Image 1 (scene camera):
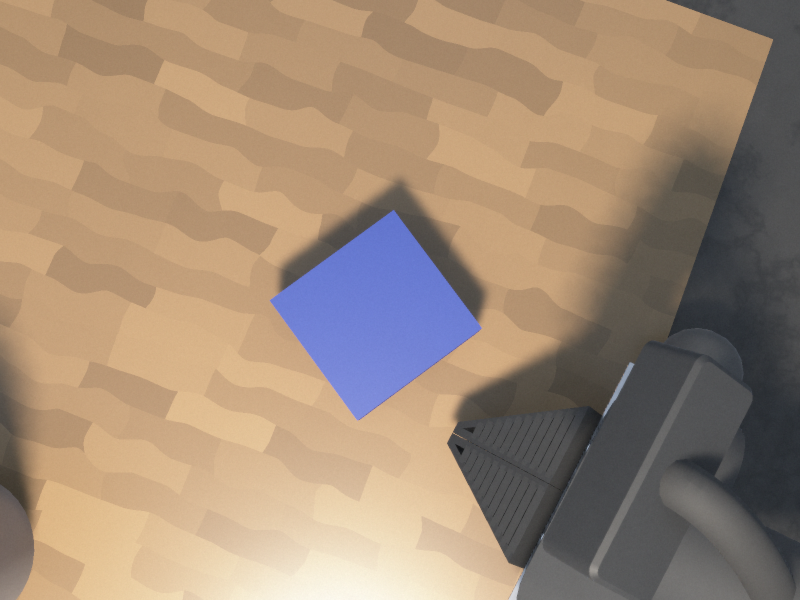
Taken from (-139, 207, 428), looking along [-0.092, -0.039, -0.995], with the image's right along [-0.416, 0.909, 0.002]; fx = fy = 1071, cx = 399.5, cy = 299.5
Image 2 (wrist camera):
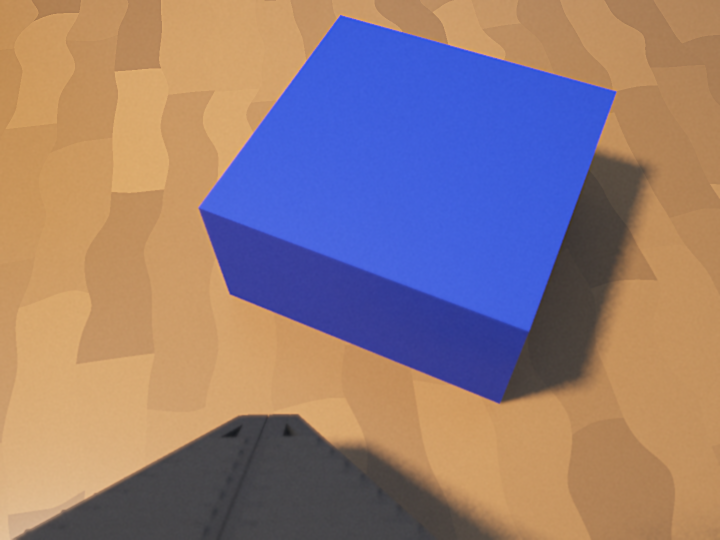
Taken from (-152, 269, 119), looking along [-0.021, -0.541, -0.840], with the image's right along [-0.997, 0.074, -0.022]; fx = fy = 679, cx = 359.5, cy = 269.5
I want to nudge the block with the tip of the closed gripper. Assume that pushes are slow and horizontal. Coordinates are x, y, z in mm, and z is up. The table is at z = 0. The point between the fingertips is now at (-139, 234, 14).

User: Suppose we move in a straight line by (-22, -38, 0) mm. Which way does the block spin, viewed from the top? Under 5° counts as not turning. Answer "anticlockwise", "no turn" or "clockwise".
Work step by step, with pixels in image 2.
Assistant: The push goes from (271, 453) to (387, 246).
In image 2, it goes mostly up.
The center of mass is at (414, 197).
The push's line passes through the center of mass.
Pushing up, through the center of mass, slides it with almost no turn.
Answer: no turn
